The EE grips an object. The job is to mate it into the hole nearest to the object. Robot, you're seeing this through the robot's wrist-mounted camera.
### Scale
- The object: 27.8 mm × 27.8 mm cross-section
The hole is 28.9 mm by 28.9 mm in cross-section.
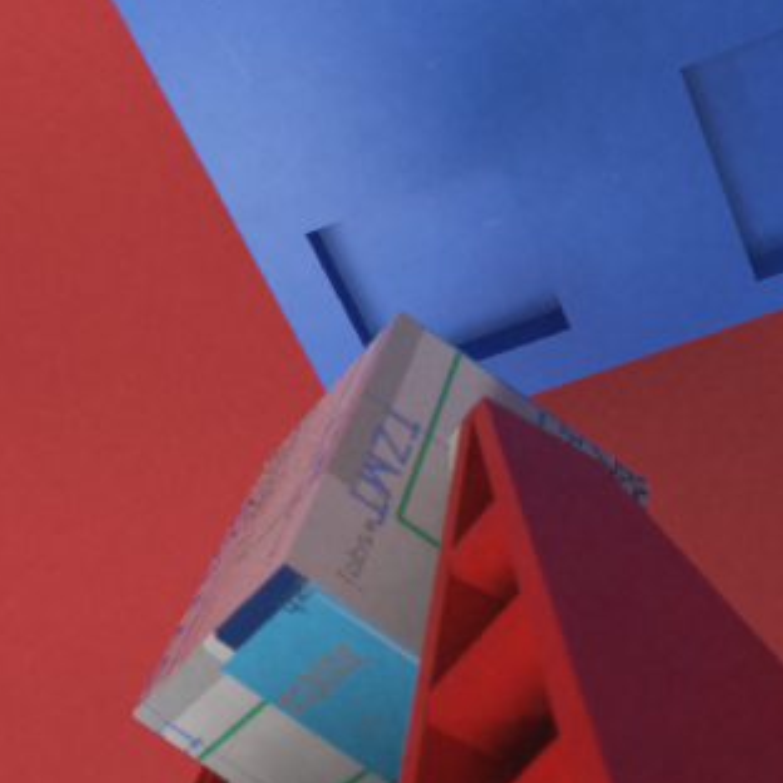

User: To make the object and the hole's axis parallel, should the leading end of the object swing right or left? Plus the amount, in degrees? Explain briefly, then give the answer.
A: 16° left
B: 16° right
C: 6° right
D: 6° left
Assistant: Leading end at (445, 469)
20 mm back along its center line: (384, 650)
If it were straight, that would be at (450, 637)
The difference has a component of 67.2 px left
At about 12.29 px/mm, that's 67.2 / 12.29 = 5.5 mm
Its rear end leans asin(5.5 / 20) = 16° that way, so its leading end points right
Answer: A

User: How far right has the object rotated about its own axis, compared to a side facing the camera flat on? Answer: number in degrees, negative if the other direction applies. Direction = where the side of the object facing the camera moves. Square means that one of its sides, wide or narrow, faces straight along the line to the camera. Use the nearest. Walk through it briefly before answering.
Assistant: Across its leading end, its midline runs from (329, 388) to (560, 549)
Square to the camera, that would run from (314, 418) to (582, 522)
So it's rolled about 20° right
Answer: 20

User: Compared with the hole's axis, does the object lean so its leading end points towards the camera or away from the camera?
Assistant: towards

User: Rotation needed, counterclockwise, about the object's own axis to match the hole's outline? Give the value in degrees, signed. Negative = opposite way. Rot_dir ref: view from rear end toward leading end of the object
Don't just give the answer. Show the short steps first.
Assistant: Across its leading end, its midline runs from (329, 388) to (560, 549)
Matched to the hole, that would run from (388, 358) to (498, 570)
So it's rolled about 34° counterclockwise
Answer: -34

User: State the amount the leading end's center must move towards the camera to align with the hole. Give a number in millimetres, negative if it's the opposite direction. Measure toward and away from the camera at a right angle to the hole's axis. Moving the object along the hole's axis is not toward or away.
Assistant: -7.8
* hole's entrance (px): (440, 282)
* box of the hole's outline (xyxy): [304, 160, 571, 393]
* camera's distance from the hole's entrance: 15.6 cm
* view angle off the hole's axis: 31°
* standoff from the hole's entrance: 48.6 mm
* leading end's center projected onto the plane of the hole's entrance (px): (438, 233)
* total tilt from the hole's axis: 17°
